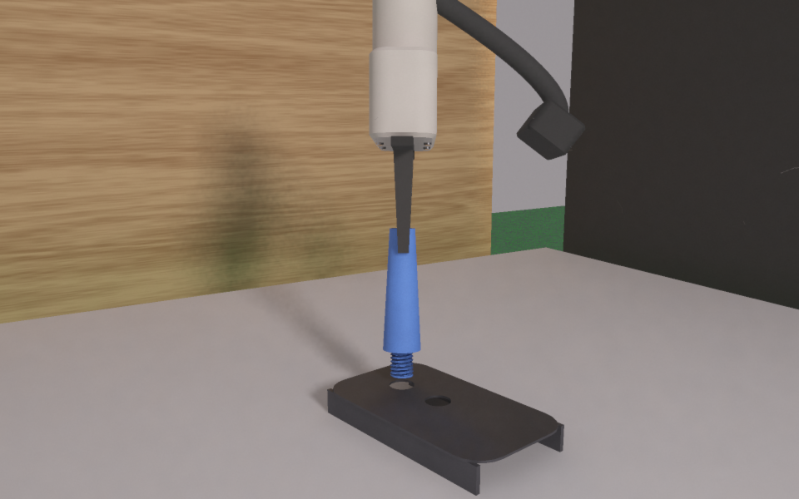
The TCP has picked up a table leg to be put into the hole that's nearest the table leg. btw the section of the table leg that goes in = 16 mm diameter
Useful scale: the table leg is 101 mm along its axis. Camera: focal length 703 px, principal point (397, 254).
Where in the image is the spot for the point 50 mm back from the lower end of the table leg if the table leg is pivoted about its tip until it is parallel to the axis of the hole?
(401, 305)
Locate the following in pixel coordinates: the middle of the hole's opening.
(401, 384)
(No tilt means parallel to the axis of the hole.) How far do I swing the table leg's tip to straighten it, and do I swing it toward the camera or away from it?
8°, away from the camera
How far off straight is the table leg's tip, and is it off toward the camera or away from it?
8°, toward the camera
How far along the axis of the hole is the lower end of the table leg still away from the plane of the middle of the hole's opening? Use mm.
4.4 mm
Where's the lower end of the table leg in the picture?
(401, 375)
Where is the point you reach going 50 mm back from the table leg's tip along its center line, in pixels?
(402, 303)
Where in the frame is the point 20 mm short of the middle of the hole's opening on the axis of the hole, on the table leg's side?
(401, 356)
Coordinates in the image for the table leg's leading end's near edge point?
(401, 378)
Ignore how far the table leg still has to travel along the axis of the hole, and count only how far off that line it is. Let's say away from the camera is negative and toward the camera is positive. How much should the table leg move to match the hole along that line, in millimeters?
+4.5 mm
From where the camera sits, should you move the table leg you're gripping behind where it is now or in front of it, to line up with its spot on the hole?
In front
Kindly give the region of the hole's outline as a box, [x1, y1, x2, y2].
[389, 379, 414, 389]
